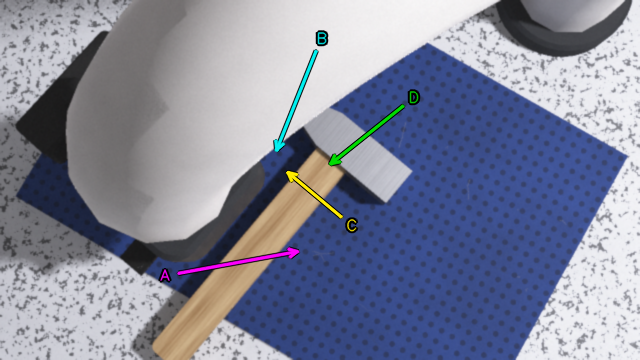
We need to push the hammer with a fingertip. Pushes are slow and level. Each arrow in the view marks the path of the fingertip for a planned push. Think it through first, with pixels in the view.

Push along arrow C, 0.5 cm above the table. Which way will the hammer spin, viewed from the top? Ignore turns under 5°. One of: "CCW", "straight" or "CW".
Center of mass: [339, 158]
Path: [341, 216] to [288, 172]
Looking along the push, its line passes 2.8 cm left of the center of mass.
Pushing on the left turns it clockwise.
Answer: CW
